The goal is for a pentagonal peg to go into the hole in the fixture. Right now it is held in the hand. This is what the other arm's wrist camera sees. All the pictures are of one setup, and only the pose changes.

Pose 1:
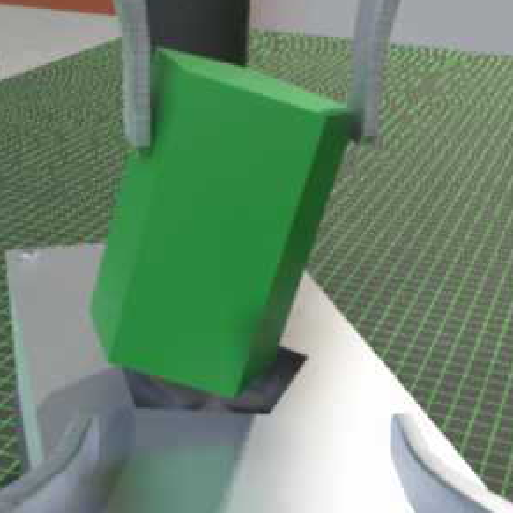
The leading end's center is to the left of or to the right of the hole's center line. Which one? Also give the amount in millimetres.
Left, 6 mm
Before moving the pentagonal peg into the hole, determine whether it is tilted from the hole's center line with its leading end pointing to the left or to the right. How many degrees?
Left, 15°
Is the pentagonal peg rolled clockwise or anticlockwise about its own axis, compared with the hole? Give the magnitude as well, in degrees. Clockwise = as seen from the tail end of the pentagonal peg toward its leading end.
0°
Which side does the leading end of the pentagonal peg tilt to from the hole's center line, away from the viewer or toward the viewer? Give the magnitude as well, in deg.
Toward, 6°
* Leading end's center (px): [178, 348]

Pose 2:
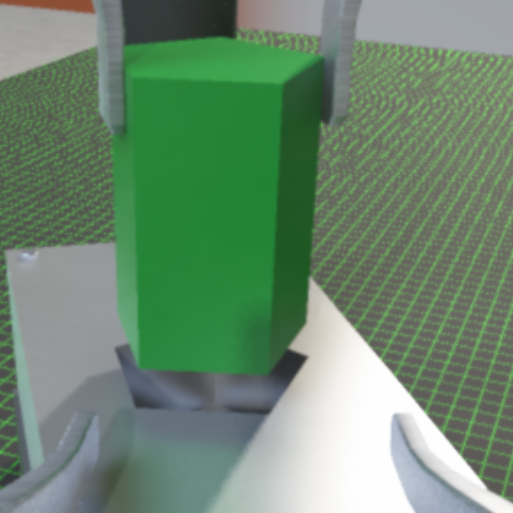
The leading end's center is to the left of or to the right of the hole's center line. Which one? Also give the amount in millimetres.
0 mm
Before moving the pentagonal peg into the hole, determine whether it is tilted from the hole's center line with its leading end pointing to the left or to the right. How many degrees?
0°
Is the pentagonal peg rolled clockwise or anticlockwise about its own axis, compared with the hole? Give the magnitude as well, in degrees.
0°
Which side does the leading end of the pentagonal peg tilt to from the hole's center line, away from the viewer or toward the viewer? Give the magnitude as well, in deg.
0°
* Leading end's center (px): [209, 332]

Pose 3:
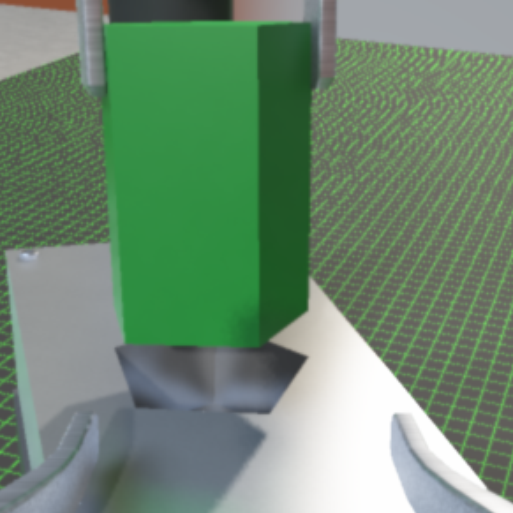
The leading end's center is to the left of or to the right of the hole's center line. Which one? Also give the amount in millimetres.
Left, 1 mm
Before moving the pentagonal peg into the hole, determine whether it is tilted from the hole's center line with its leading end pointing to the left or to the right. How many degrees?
Right, 2°
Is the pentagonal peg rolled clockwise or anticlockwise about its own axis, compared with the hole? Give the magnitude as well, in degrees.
Clockwise, 4°
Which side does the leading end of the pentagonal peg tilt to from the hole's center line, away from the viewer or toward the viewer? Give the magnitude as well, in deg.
Toward, 8°
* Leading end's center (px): [205, 317]

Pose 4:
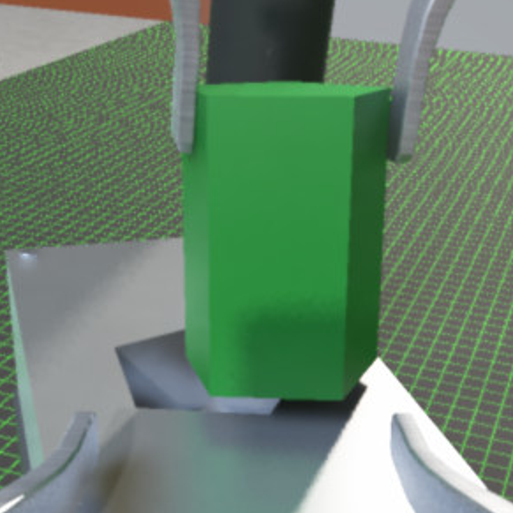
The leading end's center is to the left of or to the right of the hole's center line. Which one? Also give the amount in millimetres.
Right, 14 mm
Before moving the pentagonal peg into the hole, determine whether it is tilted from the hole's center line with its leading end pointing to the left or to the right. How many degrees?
Right, 2°
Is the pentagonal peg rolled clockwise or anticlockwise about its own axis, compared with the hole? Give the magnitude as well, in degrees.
Clockwise, 2°
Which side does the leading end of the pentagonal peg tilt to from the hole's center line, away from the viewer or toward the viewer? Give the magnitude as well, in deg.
Toward, 9°
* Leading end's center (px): [279, 368]

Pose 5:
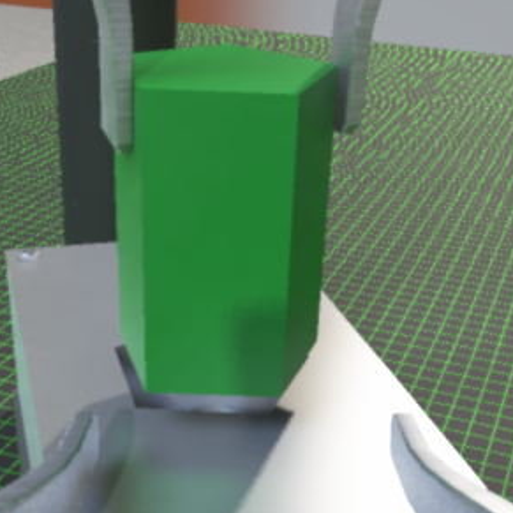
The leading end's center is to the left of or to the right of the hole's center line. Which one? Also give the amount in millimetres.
Right, 2 mm
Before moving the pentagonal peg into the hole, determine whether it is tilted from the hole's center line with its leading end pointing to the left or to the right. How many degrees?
0°
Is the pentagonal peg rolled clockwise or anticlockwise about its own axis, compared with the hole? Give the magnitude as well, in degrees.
Anticlockwise, 1°
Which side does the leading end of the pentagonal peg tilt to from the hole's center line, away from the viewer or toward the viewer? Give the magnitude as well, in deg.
0°
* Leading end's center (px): [217, 351]

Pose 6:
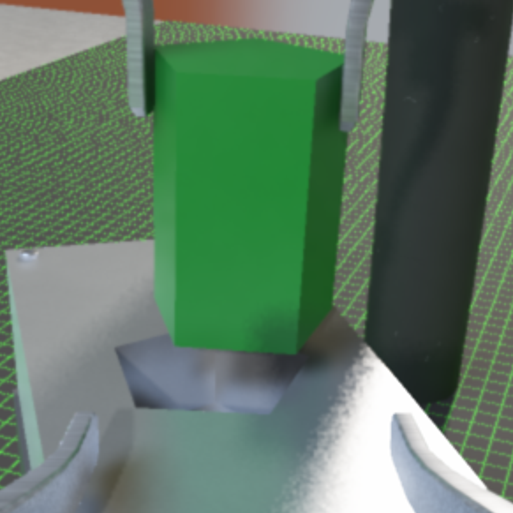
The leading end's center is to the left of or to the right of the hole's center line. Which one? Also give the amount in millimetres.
Right, 6 mm
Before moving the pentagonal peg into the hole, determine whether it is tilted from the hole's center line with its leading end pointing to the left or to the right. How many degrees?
0°
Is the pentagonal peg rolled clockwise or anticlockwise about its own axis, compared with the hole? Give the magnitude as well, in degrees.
Clockwise, 1°
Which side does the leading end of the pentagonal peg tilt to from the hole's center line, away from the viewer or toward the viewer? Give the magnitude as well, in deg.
0°
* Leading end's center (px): [240, 315]

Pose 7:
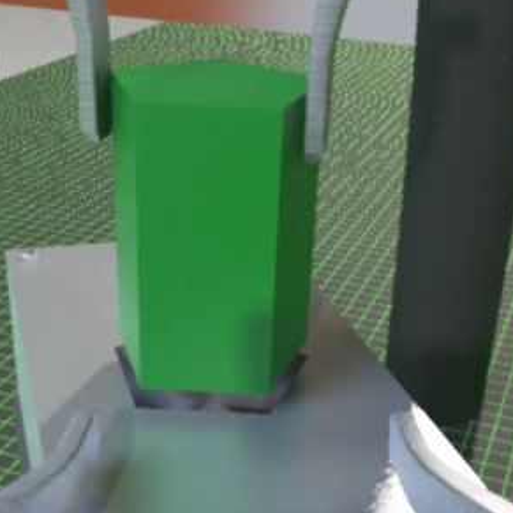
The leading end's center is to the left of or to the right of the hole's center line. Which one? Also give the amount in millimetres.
0 mm
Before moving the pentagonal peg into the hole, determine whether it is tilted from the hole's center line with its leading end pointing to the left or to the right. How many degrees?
0°
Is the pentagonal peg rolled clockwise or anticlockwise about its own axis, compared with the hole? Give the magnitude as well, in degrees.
0°
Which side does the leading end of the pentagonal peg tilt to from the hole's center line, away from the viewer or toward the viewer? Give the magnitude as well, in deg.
0°
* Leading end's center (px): [210, 350]

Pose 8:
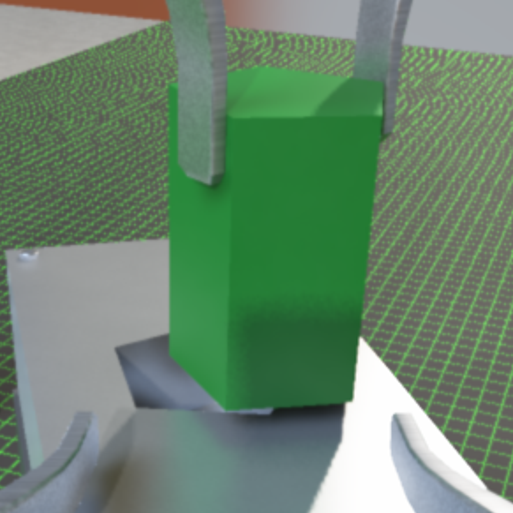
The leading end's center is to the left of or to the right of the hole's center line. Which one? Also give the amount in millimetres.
Right, 12 mm
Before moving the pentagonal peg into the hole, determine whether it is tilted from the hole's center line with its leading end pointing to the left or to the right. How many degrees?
0°
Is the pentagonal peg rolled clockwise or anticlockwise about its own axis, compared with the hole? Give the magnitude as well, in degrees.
Anticlockwise, 13°
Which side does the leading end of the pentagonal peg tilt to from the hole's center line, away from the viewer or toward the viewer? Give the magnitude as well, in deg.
0°
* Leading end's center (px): [271, 364]
